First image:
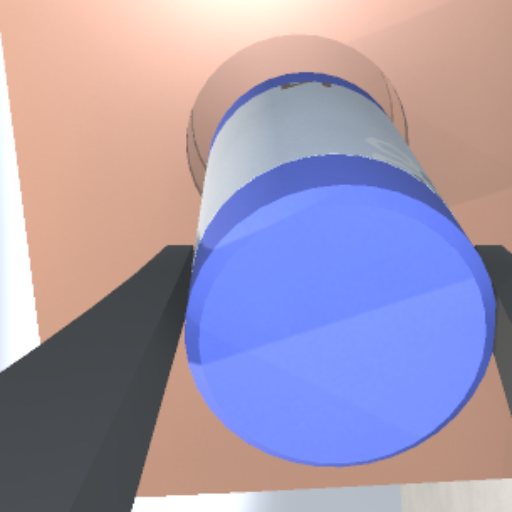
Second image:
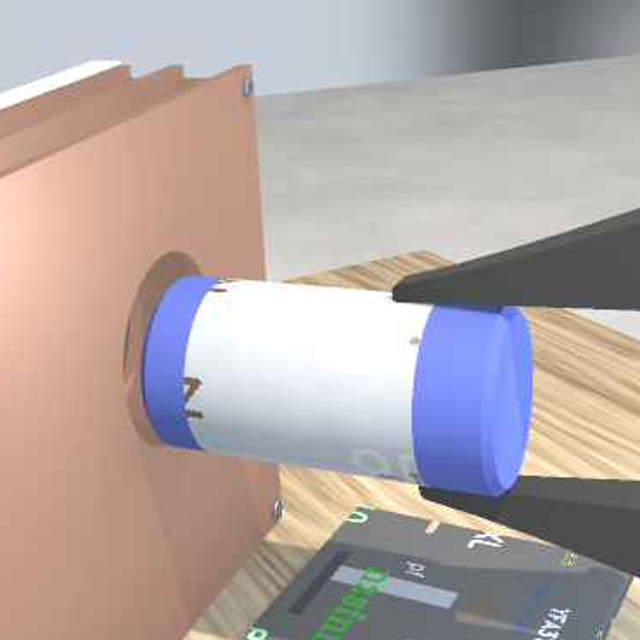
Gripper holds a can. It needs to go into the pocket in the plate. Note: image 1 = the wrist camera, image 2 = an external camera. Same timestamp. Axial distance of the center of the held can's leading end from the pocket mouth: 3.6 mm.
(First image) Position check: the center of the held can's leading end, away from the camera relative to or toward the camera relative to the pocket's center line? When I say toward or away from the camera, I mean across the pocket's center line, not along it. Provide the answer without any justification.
away
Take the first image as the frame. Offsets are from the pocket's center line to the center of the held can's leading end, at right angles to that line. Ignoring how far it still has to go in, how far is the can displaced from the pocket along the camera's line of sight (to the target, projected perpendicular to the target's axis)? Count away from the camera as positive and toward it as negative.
+3.7 mm
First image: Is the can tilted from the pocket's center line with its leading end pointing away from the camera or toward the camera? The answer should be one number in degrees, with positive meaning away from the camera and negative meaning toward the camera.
0
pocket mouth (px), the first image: (298, 146)
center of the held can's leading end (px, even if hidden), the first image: (305, 166)
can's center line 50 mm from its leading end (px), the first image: (323, 250)
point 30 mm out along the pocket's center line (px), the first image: (307, 187)
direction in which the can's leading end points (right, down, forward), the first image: [-0.07, -0.34, 0.94]
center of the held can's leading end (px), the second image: (177, 359)
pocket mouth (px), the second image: (170, 348)
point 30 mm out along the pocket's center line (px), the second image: (281, 361)
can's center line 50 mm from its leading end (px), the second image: (371, 383)
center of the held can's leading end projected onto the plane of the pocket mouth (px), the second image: (164, 358)
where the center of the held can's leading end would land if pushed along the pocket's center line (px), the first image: (304, 161)
